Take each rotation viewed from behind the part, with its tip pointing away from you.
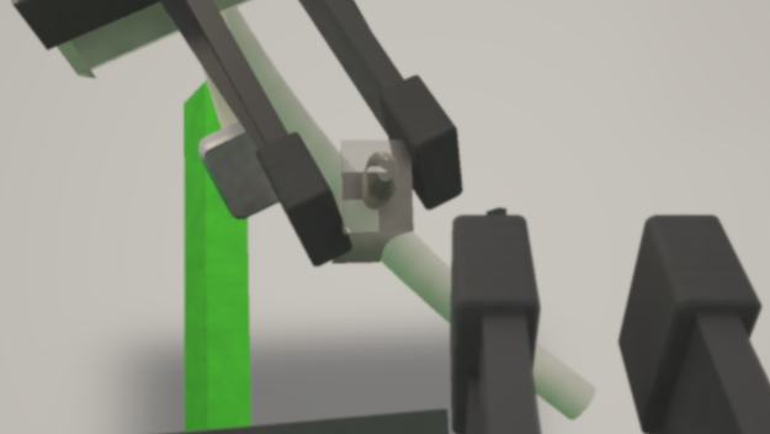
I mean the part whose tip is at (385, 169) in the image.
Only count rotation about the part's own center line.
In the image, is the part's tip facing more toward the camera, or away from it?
Toward

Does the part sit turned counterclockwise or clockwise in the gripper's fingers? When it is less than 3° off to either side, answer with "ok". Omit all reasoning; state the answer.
Counterclockwise
